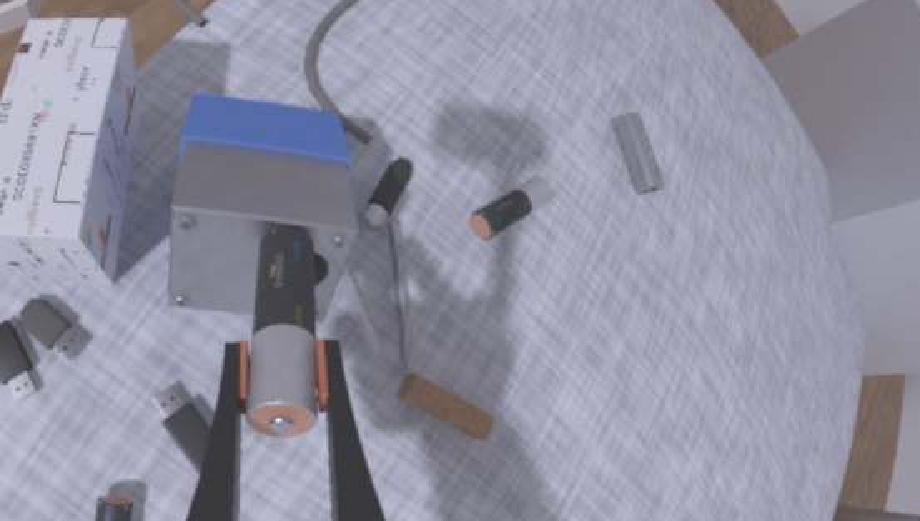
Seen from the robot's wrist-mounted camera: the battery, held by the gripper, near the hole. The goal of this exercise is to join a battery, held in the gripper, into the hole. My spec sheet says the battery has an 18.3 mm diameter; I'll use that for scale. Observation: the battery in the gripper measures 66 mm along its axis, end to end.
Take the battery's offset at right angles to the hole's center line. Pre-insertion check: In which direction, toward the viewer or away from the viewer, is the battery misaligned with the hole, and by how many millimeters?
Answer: Toward the viewer, 13 mm
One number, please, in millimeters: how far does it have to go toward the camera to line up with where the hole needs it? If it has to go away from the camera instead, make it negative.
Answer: -13 mm
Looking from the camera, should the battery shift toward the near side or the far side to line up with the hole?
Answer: Far side
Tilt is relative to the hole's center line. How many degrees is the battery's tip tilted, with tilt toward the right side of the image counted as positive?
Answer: 3°
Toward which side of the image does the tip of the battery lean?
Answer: Right
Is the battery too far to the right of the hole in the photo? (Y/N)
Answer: N
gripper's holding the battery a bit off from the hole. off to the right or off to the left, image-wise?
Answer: to the left
